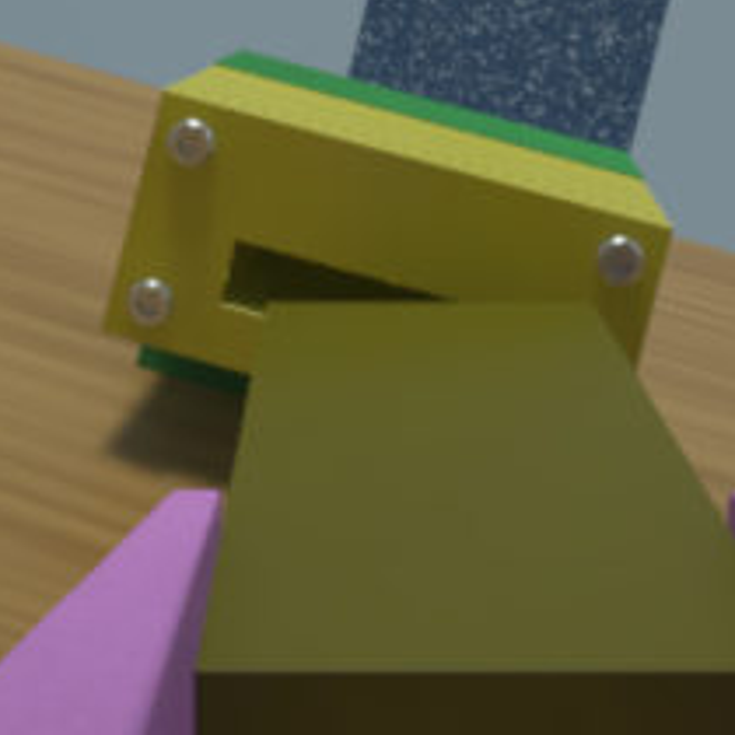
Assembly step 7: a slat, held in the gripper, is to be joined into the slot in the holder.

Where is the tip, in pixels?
(429, 327)
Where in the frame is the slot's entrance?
(387, 316)
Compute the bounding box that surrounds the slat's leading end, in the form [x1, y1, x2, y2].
[266, 303, 593, 352]
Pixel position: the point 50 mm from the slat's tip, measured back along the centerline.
(457, 472)
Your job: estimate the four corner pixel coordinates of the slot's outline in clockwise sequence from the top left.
(236, 240), (557, 330), (540, 393), (220, 303)
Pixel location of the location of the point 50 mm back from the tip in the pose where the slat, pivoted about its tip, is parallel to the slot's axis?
(410, 458)
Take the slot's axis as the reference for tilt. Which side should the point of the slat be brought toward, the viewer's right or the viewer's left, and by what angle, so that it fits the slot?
The viewer's right, 5°
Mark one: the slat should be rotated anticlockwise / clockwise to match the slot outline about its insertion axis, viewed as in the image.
clockwise
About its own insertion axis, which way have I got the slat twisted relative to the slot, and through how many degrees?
Counterclockwise, through 14 degrees.
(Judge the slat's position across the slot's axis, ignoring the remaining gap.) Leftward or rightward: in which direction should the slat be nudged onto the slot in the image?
Leftward
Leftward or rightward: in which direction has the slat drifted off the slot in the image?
Rightward
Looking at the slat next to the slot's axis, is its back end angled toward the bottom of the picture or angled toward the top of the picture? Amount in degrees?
Down, 1°
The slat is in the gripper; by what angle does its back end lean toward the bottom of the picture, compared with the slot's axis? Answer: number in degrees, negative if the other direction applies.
1
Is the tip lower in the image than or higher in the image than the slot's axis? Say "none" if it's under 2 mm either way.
none
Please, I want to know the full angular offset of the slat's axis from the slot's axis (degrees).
5°
